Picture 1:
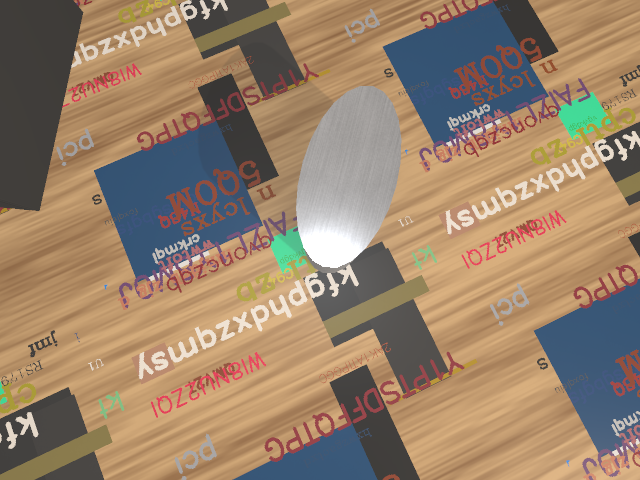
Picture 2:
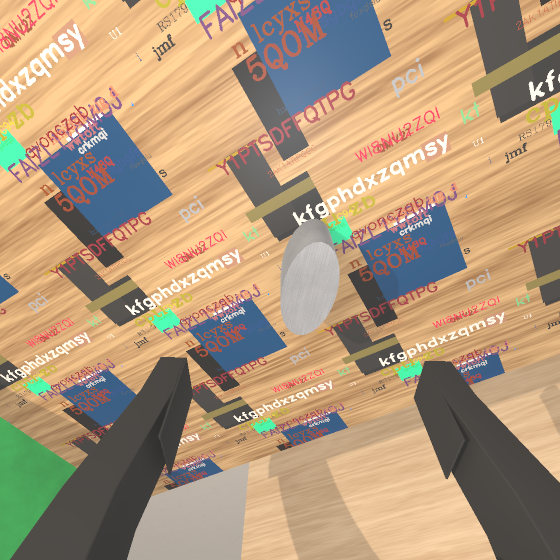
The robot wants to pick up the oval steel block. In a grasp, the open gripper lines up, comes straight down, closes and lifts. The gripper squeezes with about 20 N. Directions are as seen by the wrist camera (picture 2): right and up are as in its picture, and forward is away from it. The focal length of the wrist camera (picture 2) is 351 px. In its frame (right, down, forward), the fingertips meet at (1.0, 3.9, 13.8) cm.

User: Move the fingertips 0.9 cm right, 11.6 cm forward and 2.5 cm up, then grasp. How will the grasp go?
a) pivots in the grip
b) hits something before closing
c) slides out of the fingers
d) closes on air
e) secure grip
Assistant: d

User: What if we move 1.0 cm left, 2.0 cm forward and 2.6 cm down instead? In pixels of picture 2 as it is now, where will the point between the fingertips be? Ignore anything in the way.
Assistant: (279, 423)

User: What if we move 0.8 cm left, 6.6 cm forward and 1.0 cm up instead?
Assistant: (282, 329)

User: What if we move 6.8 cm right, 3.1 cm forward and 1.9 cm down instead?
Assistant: (440, 400)

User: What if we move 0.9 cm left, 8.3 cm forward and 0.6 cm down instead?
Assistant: (280, 350)
